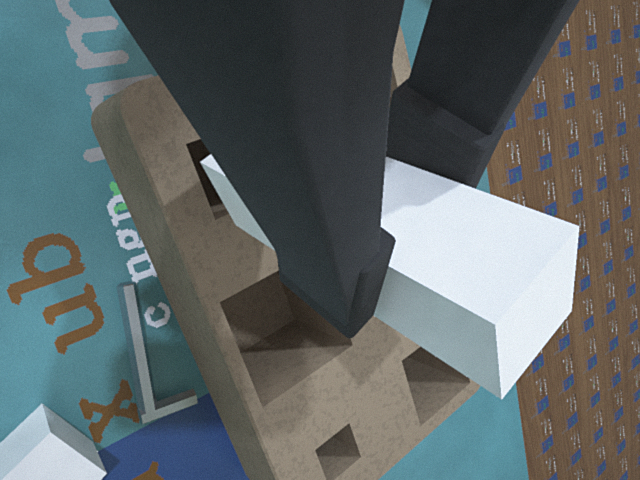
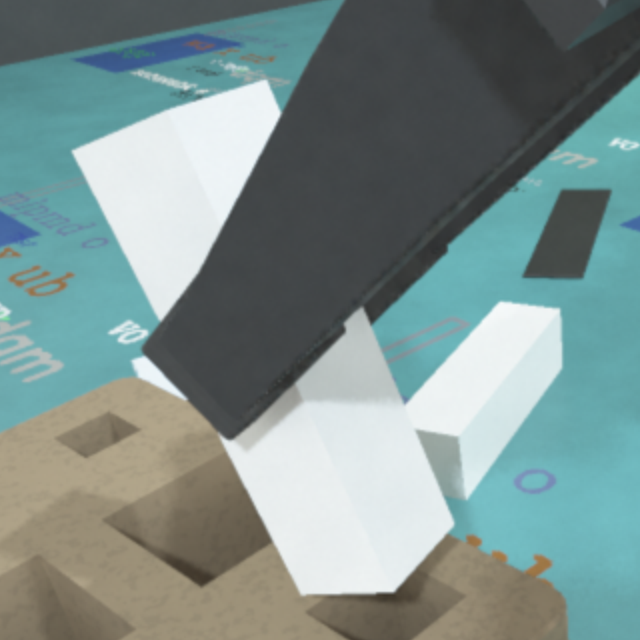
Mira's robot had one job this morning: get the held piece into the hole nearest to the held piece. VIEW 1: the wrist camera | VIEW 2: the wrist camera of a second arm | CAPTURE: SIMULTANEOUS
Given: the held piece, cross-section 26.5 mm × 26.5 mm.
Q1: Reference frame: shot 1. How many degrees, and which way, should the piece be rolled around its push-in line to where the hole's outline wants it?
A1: 15° clockwise.
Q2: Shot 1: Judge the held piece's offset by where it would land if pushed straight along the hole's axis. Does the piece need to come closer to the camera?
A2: No.
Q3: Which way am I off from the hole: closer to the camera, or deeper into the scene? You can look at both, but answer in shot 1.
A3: Closer to the camera.
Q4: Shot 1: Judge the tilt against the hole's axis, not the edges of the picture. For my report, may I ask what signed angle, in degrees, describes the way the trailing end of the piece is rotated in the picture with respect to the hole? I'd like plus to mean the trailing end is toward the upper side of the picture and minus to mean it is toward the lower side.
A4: -18°
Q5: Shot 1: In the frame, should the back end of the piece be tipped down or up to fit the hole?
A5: up
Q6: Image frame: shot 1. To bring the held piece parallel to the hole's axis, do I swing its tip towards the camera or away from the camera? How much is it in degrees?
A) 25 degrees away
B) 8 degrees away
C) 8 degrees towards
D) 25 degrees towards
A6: B
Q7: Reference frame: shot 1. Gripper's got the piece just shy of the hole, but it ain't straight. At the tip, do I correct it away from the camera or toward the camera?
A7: Away
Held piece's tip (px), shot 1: (250, 170)
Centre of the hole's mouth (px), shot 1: (235, 169)
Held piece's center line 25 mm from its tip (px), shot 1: (299, 195)
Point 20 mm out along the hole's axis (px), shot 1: (262, 167)
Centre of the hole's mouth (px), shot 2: (386, 604)
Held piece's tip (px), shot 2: (379, 558)
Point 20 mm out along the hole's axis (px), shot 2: (373, 537)
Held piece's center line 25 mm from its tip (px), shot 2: (333, 462)
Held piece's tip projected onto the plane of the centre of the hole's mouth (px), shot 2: (387, 601)
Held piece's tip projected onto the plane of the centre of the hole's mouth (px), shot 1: (233, 171)
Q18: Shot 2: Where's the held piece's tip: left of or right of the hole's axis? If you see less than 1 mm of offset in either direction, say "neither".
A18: neither
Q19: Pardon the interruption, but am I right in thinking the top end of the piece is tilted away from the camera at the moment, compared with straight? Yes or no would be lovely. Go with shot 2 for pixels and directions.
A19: Yes
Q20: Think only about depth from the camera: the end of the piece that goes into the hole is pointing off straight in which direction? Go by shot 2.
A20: Toward the camera
